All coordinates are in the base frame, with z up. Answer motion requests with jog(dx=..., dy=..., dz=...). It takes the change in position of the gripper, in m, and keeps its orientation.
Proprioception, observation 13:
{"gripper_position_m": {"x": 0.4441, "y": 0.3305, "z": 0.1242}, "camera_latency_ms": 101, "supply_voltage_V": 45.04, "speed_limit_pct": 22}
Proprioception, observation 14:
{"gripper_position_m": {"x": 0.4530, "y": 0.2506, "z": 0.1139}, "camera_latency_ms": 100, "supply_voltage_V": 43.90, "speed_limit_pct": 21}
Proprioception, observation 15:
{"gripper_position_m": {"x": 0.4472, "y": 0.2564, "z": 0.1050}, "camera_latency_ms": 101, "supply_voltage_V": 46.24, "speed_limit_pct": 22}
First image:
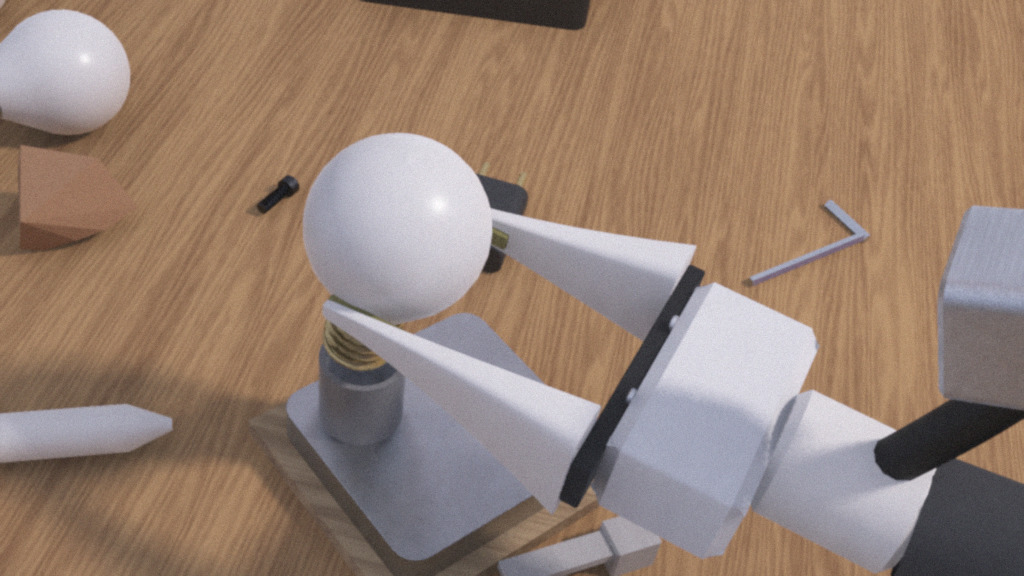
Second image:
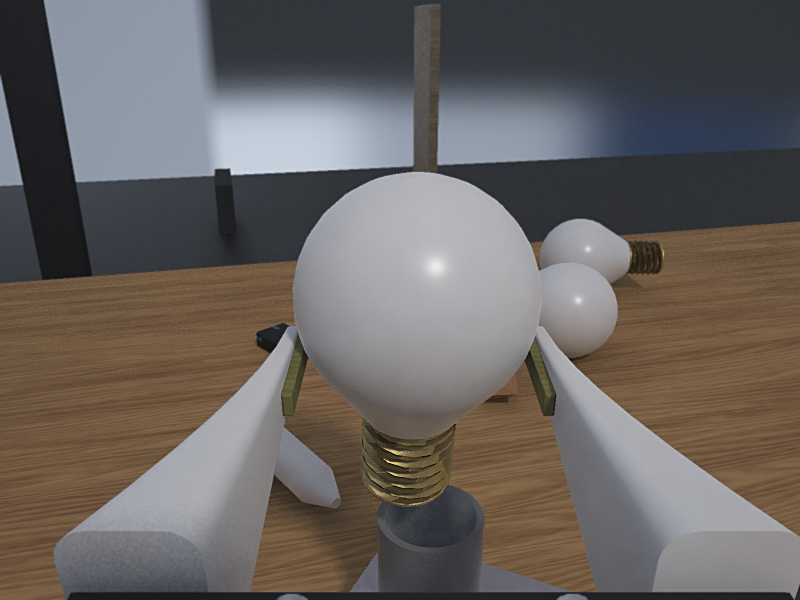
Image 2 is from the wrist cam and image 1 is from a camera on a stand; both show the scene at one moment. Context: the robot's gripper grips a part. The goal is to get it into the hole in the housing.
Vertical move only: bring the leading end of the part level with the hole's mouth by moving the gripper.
jog(dx=0.0000, dy=0.0000, dz=-0.0160)

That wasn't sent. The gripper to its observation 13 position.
jog(dx=-0.0031, dy=0.0741, dz=0.0192)
